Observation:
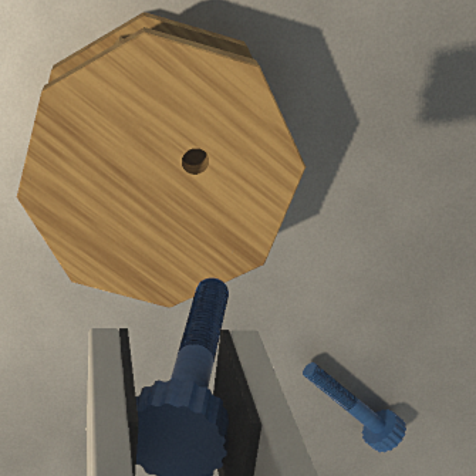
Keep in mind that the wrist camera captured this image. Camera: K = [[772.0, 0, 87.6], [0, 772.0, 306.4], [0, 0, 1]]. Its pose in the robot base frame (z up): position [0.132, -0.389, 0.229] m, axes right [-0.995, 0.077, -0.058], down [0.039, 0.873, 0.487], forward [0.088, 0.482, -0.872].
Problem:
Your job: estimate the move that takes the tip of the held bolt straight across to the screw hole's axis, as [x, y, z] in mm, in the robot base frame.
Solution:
[-1.4, 0.1, 0.0]

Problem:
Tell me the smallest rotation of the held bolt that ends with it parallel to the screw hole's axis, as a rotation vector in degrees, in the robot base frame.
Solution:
[3, -12, 0]

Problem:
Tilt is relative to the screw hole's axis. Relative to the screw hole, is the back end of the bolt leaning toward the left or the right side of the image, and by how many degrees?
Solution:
Toward the left side, 12 degrees
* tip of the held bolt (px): (212, 291)
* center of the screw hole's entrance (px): (195, 161)
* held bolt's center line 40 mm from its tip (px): (175, 438)
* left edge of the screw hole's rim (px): (181, 164)
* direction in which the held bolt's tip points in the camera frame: [0.26, -0.53, 0.81]
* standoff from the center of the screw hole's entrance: 0.0724 m
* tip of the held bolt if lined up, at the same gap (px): (220, 291)
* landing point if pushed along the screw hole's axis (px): (189, 161)
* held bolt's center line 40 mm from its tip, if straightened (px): (237, 430)
